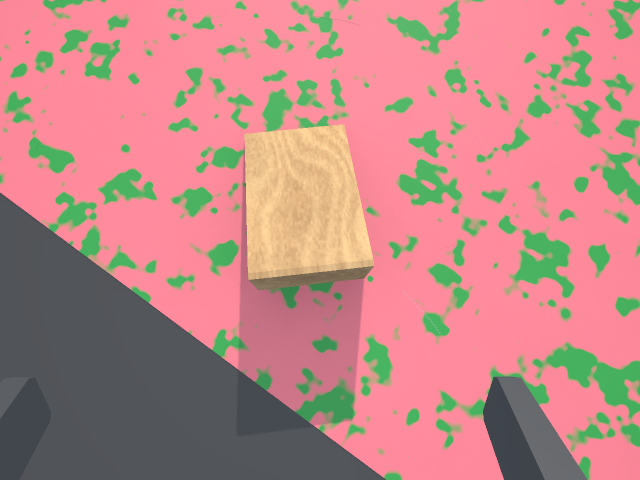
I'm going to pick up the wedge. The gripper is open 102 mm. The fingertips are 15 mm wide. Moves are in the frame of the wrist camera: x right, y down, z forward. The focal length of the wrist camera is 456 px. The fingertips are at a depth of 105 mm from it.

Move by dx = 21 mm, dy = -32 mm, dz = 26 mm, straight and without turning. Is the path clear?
Yes.

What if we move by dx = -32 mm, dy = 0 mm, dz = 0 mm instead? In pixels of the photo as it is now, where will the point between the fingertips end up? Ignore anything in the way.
[127, 394]

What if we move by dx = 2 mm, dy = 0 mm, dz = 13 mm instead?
[281, 378]

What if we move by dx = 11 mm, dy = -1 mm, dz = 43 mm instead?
[316, 345]

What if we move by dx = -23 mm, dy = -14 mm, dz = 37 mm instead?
[208, 310]
